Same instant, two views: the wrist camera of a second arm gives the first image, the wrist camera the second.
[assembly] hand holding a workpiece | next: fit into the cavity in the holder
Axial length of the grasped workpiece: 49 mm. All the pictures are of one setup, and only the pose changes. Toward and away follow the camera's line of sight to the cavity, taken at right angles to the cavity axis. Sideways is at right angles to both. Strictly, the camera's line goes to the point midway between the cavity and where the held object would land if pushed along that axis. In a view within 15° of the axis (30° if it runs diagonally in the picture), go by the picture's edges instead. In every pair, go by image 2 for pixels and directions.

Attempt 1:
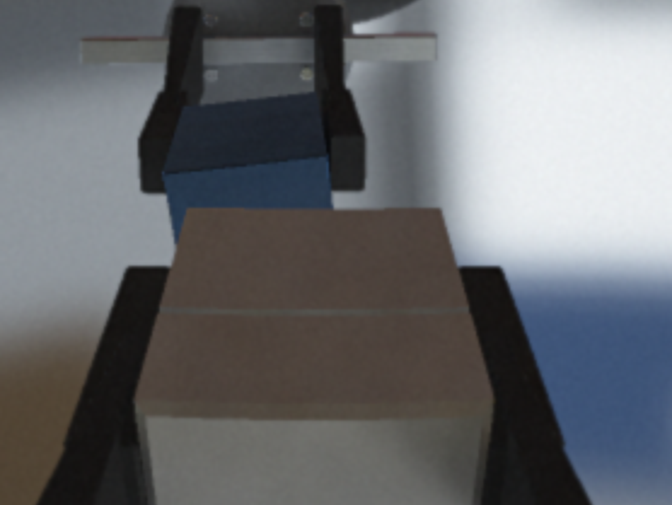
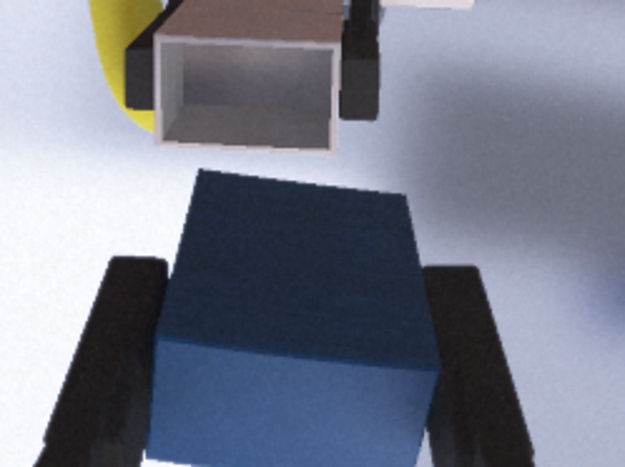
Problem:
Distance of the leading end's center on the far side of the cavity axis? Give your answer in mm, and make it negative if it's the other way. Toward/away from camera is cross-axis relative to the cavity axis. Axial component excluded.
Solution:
7
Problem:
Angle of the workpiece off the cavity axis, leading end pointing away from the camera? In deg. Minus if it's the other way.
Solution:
-3
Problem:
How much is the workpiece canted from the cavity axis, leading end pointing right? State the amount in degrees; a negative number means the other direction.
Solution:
-3
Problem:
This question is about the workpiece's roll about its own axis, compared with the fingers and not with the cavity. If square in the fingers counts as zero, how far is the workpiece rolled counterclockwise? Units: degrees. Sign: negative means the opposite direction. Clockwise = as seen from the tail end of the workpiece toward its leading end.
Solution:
-6

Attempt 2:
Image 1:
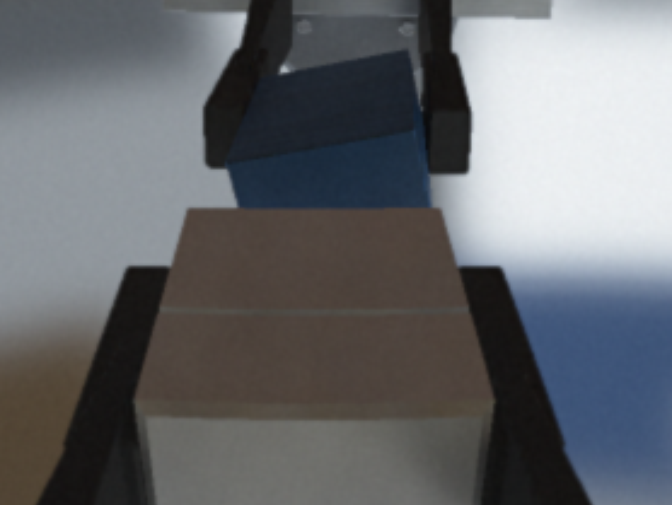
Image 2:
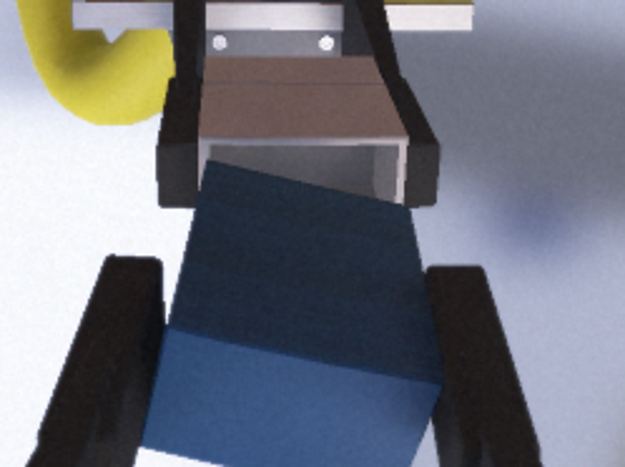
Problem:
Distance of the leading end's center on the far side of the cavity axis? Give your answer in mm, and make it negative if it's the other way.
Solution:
-4
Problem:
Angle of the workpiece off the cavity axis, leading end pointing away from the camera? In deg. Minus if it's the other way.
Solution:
1
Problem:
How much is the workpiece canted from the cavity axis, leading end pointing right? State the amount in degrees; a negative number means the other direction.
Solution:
4
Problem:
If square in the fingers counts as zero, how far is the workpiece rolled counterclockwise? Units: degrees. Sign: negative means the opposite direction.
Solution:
-13

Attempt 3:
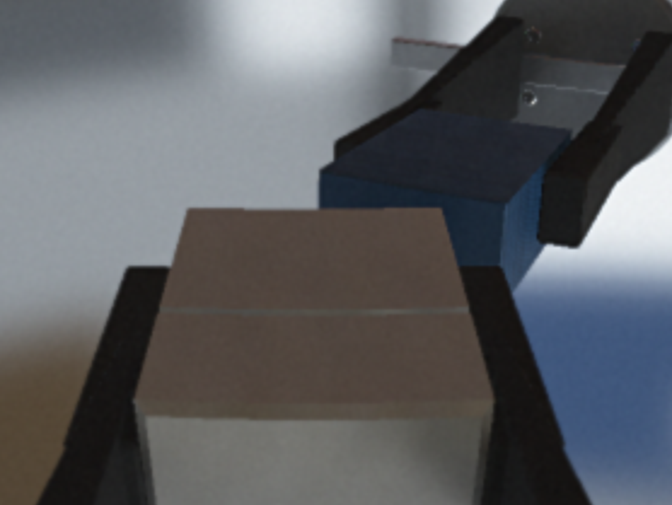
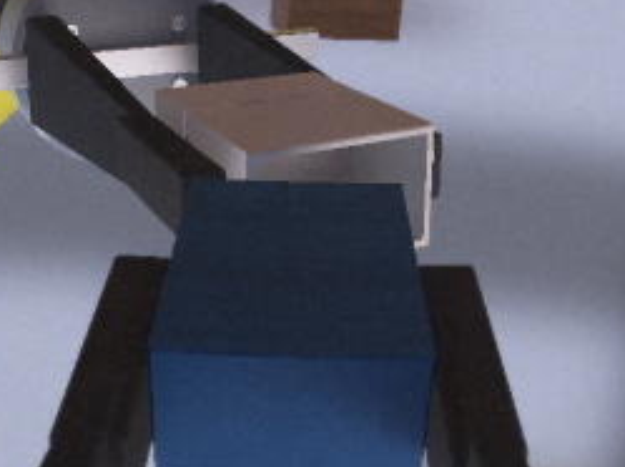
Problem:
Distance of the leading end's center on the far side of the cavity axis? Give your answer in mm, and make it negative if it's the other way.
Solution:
-12
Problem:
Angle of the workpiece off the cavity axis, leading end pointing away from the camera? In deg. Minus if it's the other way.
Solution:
19
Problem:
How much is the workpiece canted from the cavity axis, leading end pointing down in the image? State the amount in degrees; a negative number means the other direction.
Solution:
-22
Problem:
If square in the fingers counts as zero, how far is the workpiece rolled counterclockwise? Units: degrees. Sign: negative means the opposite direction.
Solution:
0

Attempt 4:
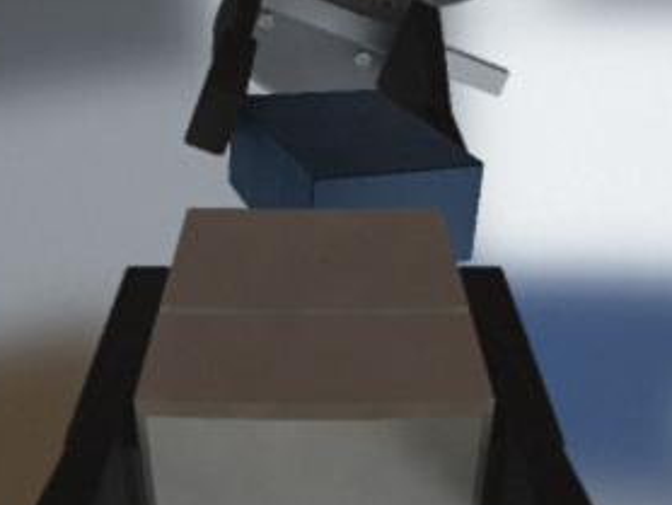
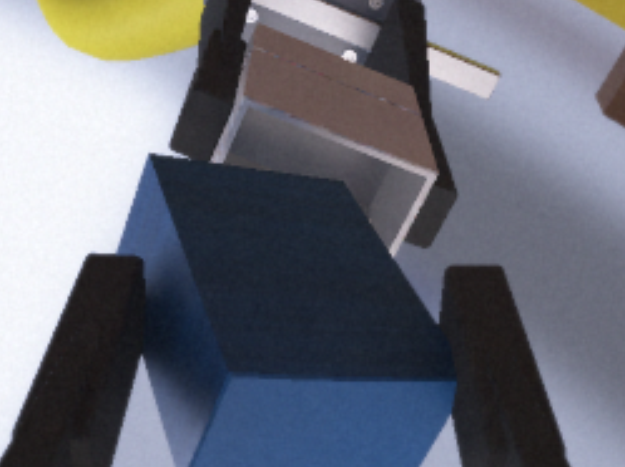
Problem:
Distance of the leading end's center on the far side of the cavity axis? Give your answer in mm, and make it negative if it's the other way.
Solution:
-4
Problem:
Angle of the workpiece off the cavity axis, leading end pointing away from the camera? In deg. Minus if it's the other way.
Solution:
-8
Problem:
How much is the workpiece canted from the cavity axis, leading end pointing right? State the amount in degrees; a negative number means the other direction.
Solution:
-19
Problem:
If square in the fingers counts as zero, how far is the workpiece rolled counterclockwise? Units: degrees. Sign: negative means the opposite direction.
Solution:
-19

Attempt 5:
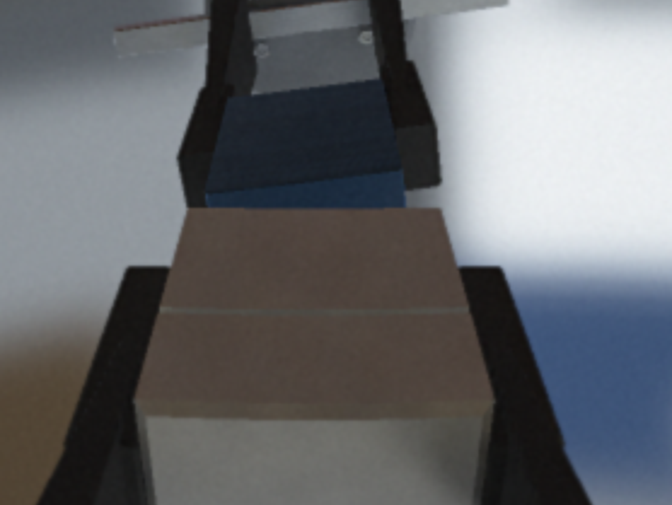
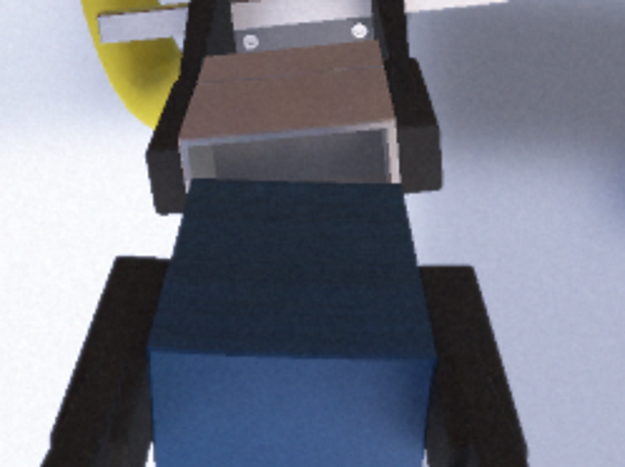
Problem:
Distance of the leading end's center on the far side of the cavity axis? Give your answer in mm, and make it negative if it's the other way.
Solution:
0
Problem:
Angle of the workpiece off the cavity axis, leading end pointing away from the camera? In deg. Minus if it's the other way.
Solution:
0
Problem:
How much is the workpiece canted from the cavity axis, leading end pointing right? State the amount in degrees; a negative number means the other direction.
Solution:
0
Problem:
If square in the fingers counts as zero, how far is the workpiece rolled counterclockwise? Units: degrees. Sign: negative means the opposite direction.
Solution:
0
